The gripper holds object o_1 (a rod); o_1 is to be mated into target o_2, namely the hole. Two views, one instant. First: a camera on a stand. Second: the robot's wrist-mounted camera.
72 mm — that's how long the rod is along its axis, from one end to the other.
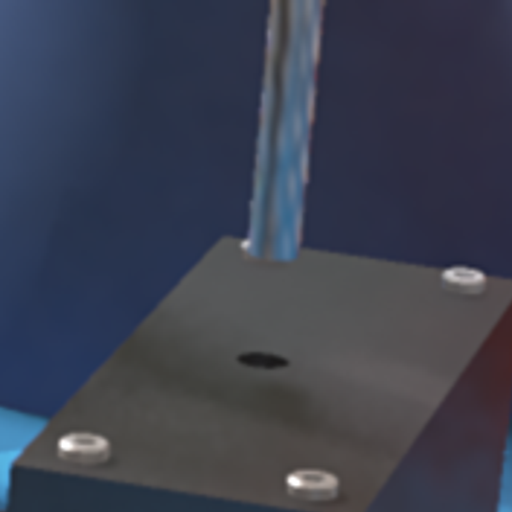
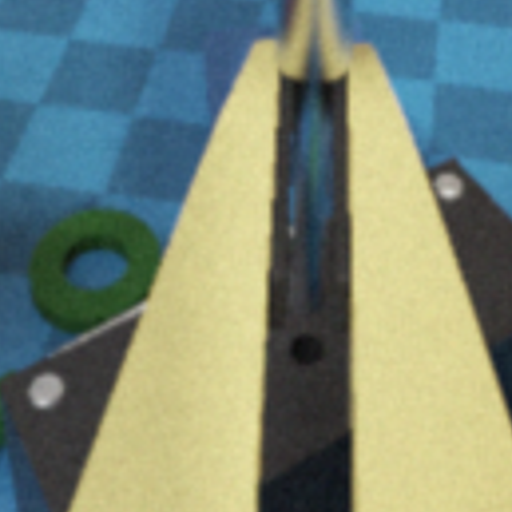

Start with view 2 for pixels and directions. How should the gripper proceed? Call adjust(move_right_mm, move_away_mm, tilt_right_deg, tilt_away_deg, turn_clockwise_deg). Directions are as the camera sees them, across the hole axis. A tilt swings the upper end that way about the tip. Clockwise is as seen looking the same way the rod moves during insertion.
adjust(0.0, 0.0, 0, 0, 0)
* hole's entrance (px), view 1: (262, 360)
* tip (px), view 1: (273, 253)
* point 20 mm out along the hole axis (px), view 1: (281, 162)
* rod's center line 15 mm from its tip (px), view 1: (287, 102)
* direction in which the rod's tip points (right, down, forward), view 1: [-0.08, 0.93, 0.36]
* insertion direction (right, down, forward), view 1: [-0.08, 0.93, 0.36]
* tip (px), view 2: (307, 299)
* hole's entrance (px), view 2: (306, 349)
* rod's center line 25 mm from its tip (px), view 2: (310, 173)
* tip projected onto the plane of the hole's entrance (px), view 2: (306, 349)
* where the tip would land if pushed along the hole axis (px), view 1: (263, 360)
